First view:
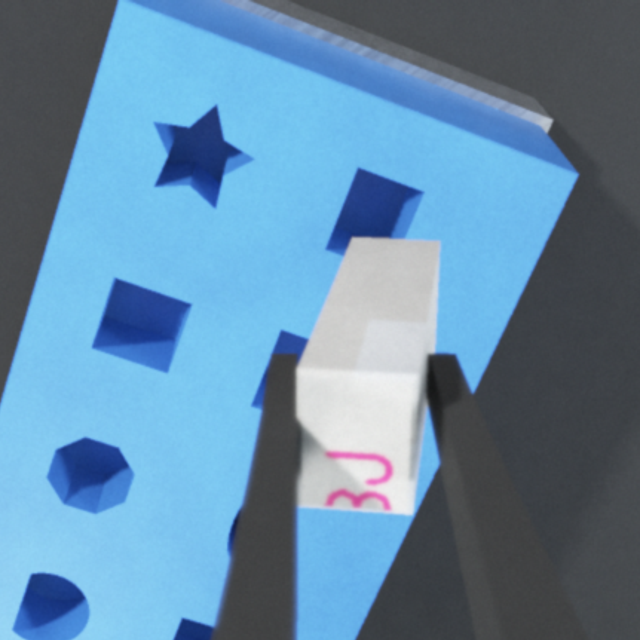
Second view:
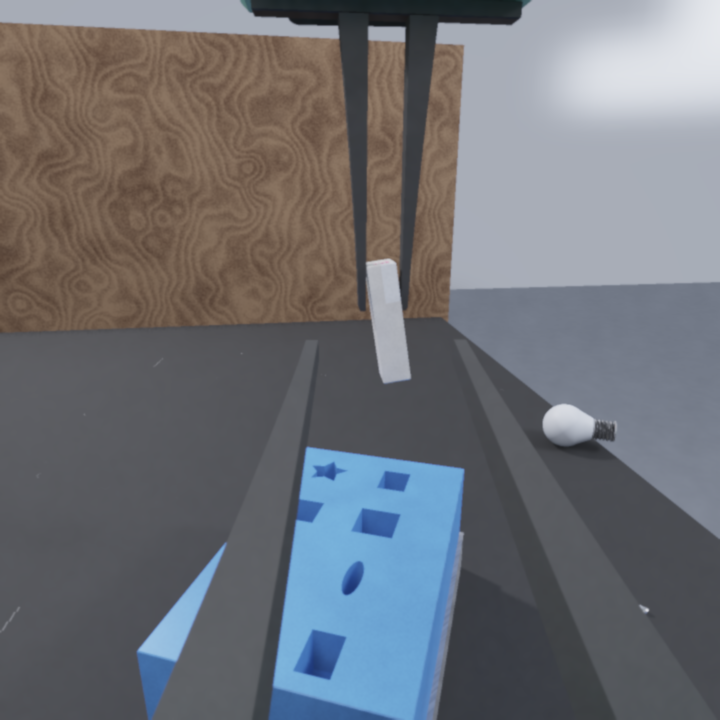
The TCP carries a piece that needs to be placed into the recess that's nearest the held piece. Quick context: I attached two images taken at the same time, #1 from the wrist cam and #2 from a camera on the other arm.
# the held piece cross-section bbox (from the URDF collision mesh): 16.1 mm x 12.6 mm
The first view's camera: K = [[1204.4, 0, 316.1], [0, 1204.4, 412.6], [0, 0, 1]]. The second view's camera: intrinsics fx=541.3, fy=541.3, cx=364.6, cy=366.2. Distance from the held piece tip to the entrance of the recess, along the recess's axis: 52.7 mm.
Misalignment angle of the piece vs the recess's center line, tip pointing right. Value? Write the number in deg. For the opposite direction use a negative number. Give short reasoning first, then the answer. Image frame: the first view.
Tip at (394, 291)
50 mm back along its center line: (359, 431)
If it were straight, that would be at (427, 453)
The difference has a component of 62.6 px left
At about 9.27 px/mm, that's 62.6 / 9.27 = 6.8 mm
Its tail end leans asin(6.8 / 50) = 8° that way, so its tip points right
So: 8
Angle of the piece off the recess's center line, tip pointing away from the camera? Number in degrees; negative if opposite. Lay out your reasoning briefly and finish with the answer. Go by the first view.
Tip at (394, 291)
50 mm back along its center line: (359, 431)
If it were straight, that would be at (427, 453)
The difference has a component of 32.5 px toward the camera
At about 8.19 px/mm, that's 32.5 / 8.19 = 4.0 mm
Its tail end leans asin(4.0 / 50) = 5° that way, so its tip points away from the camera
So: 5
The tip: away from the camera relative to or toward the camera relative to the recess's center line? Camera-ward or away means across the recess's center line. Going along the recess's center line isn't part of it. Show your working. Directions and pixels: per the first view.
The first view: tip at (394, 291), recess at (374, 221)
The second view: tip at (394, 376), recess at (394, 480)
Let g be the gap along the axis, d the offset away from the first view's camera, and s the offset to the right in the first view
s ≈ 1.0 mm
In the first view it looks 10.6 mm out along the axis: 0.3 g + 0.95 d - 0.01 s = 10.6
In the second view it looks 47.9 mm out along the axis: 0.86 g - 0.48 d + 0.19 s = 47.9
Solving: g = 52.5 mm, d = -5.4 mm
So: Toward
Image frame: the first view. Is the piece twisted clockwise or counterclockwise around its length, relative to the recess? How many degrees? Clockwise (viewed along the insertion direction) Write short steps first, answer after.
Across its tip, its midline runs from (355, 290) to (433, 293)
Matched to the recess, that would run from (358, 277) to (430, 306)
So it's rolled about 21° counterclockwise
So: 21° counterclockwise
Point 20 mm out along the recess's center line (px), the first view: (380, 255)
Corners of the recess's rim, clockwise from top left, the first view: (357, 167), (424, 191), (390, 273), (324, 249)
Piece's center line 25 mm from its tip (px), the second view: (387, 325)
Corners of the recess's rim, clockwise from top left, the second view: (384, 470), (410, 474), (404, 492), (376, 487)
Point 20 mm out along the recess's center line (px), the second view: (395, 444)
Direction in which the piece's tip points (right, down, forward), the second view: [0.15, 0.95, 0.29]
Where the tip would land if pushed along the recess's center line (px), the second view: (392, 475)
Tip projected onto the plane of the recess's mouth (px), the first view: (374, 192)
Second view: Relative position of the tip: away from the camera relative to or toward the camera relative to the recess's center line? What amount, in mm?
5.5 mm away
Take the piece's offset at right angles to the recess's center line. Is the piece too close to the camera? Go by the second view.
No.
